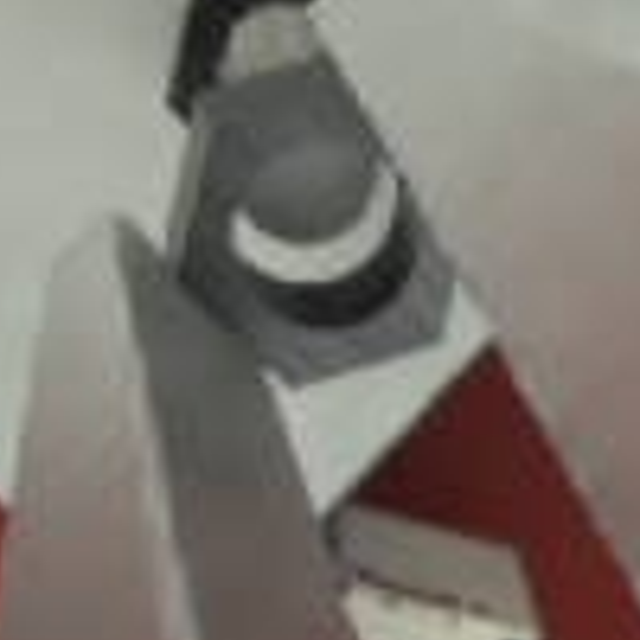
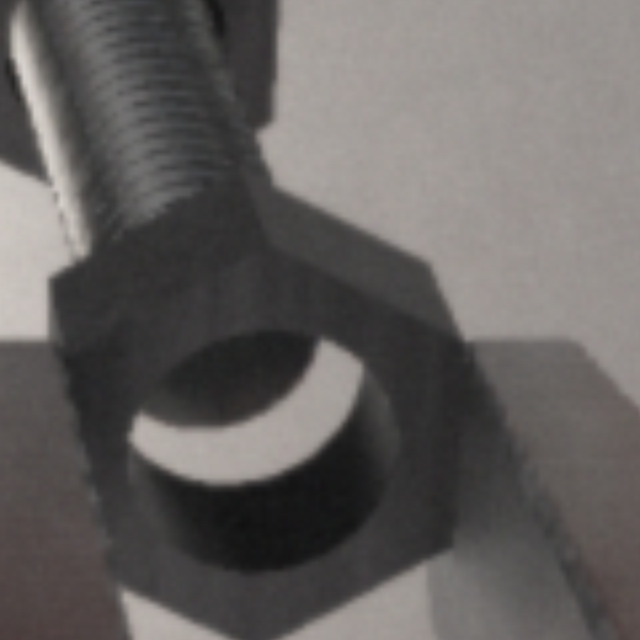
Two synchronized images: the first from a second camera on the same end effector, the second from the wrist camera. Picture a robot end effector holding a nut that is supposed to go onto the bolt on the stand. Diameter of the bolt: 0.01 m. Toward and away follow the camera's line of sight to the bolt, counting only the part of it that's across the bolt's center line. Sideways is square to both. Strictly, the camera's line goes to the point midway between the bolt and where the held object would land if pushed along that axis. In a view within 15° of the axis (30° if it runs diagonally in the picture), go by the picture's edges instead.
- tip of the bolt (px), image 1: [301, 169]
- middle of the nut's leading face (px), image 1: [307, 193]
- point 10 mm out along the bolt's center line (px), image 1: [307, 210]
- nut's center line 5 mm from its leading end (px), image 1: [318, 218]
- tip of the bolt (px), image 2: [212, 339]
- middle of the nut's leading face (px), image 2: [234, 367]
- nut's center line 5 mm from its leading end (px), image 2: [250, 417]
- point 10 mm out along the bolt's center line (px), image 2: [252, 458]
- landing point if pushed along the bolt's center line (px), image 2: [220, 327]
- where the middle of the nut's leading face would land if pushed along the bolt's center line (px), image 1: [305, 179]
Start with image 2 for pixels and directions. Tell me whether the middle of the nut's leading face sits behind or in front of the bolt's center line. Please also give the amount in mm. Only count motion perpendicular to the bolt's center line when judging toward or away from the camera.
in front, 0.4 mm
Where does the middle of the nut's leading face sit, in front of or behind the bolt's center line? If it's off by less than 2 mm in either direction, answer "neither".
neither
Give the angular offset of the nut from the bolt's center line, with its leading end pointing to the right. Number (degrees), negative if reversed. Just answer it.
0
